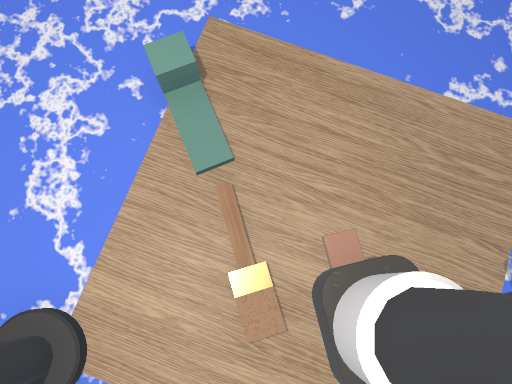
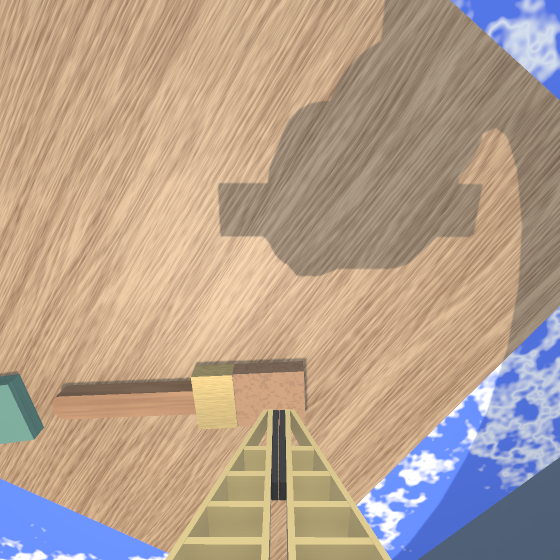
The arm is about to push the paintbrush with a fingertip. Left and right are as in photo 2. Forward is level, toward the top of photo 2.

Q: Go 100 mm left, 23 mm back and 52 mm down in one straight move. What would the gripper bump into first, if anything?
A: Nothing
